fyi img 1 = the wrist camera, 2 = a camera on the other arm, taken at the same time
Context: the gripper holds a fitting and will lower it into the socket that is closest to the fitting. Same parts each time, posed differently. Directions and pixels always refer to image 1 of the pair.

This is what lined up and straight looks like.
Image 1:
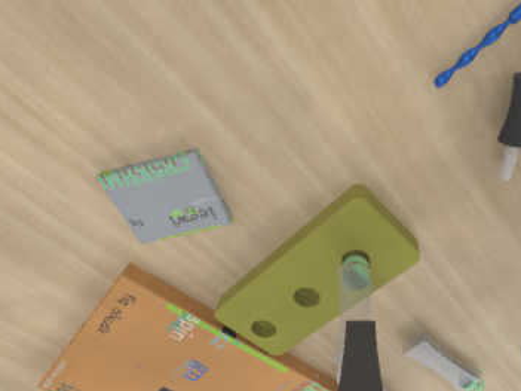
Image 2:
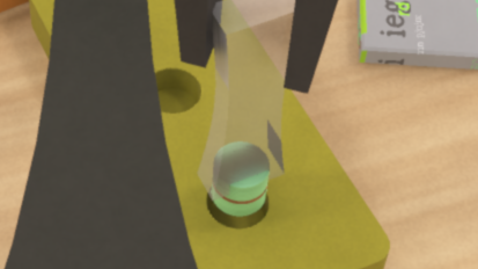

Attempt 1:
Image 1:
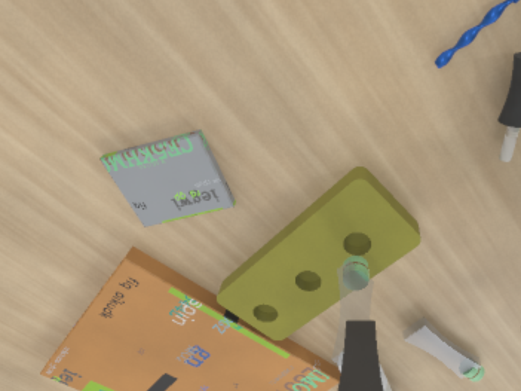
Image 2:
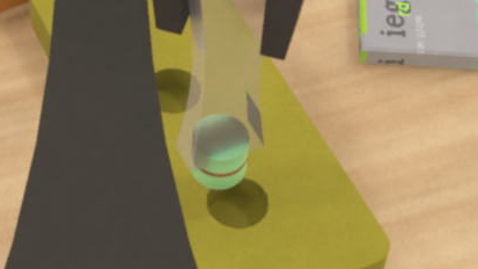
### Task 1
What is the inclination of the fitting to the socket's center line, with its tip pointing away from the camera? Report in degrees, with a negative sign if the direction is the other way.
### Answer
0
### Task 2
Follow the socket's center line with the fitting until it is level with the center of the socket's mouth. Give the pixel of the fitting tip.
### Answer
[356, 253]
